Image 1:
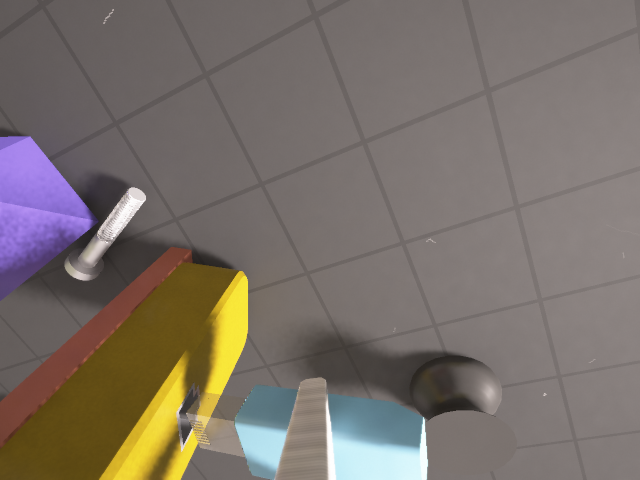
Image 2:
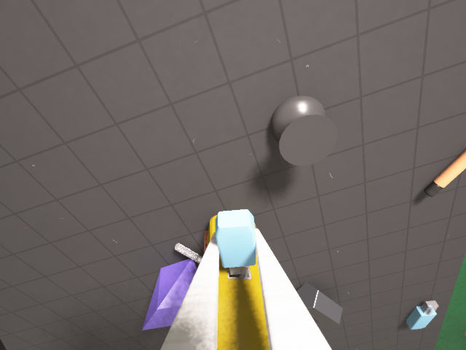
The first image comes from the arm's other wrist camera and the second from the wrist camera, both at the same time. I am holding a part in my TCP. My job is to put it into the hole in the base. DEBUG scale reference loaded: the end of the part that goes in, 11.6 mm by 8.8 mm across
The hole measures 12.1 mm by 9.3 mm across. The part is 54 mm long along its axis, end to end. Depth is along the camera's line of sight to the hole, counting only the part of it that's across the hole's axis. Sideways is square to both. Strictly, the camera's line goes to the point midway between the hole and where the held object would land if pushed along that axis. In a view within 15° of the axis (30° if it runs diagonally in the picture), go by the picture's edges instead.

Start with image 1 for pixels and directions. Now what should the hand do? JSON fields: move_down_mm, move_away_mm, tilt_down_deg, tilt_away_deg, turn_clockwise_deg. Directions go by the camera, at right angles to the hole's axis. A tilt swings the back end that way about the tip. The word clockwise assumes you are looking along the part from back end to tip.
{"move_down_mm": -0.1, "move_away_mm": 0.0, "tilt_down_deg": 1, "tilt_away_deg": 18, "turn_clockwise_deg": -1}
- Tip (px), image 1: [200, 419]
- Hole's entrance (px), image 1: [187, 416]
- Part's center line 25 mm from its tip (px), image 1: [292, 435]
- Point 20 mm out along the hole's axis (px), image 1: [266, 431]
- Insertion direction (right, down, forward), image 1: [-0.99, -0.14, 0.09]
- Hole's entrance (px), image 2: [238, 271]
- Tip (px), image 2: [239, 268]
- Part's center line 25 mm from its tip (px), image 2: [237, 248]
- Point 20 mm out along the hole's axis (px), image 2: [245, 251]
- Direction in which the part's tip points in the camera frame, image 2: [0.07, 0.66, 0.74]
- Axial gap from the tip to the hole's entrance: 3.3 mm
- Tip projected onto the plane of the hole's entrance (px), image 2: [238, 272]
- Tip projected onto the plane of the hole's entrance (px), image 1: [187, 417]
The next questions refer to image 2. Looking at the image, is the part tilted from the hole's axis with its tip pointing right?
Yes
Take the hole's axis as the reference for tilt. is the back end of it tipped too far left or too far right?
left
